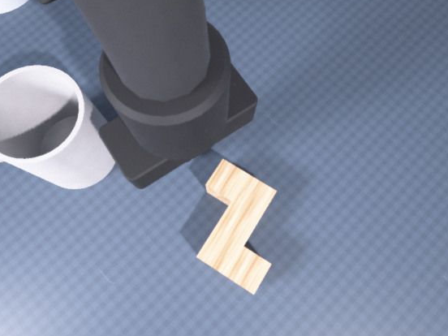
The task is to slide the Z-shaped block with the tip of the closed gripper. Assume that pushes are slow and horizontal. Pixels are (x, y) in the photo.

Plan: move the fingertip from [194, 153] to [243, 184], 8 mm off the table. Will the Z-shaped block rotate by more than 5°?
Yes
